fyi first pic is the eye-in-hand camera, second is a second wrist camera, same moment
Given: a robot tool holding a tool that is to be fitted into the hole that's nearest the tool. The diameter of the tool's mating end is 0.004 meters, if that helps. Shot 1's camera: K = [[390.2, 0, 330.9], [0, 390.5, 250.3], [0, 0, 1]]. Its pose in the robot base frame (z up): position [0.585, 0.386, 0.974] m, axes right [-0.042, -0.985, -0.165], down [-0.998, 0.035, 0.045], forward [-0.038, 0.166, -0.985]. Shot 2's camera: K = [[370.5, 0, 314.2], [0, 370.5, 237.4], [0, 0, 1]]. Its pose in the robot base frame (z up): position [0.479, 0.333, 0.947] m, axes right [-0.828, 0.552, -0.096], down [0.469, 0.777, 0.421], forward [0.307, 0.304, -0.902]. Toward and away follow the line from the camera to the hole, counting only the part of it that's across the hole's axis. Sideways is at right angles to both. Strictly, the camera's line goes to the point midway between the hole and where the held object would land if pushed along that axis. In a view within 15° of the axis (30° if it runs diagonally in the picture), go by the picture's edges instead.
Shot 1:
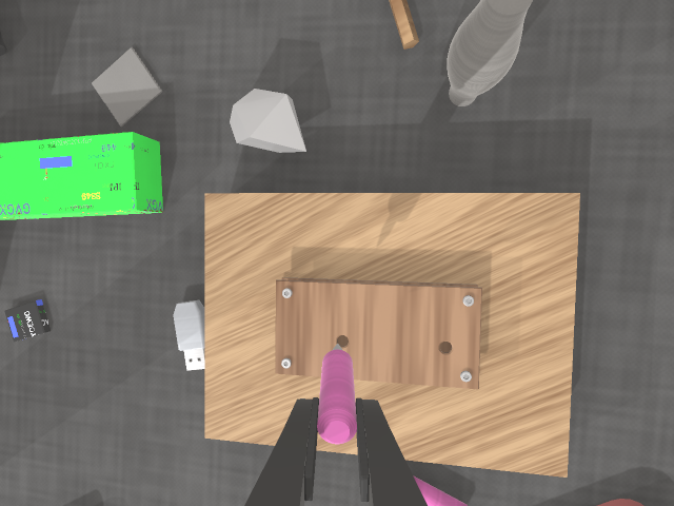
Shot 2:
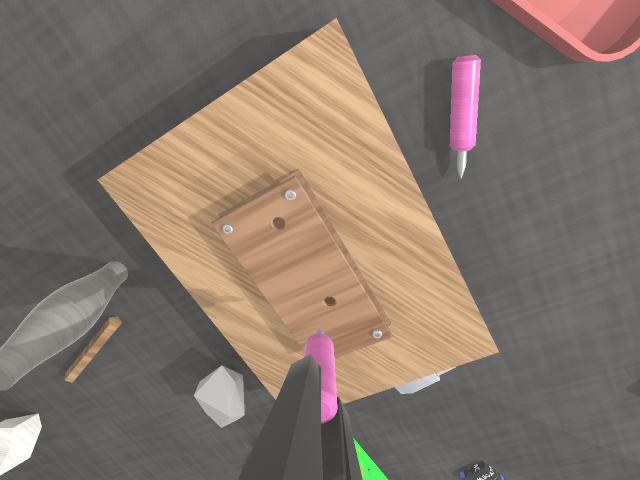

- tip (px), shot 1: [337, 344]
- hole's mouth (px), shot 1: [342, 341]
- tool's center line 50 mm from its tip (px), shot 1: [337, 428]
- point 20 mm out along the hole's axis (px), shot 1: [335, 355]
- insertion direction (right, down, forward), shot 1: [0.16, -0.04, 0.99]
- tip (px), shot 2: [319, 328]
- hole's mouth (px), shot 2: [329, 302]
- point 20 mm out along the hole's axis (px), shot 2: [326, 330]
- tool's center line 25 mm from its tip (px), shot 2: [319, 360]
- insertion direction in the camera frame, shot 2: [0.10, -0.42, 0.90]
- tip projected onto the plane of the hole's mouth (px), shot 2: [322, 304]
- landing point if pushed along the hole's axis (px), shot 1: [343, 333]
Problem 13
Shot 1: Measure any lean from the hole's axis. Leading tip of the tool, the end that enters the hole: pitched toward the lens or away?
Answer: Toward the lens
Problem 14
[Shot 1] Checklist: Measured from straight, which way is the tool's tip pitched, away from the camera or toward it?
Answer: The tip is pitched 5.4° toward the camera.
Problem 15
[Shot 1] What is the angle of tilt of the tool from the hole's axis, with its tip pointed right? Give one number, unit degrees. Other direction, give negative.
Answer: -12.0
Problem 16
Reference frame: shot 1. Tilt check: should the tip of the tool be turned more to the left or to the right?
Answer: right
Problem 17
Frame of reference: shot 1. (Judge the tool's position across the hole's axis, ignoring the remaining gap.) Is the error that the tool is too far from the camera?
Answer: No
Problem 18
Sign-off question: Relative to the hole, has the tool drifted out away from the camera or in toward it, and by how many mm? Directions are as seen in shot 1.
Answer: In toward the camera, 3.3 mm
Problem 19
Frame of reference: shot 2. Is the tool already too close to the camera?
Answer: No
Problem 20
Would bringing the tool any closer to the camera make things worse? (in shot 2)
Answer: No
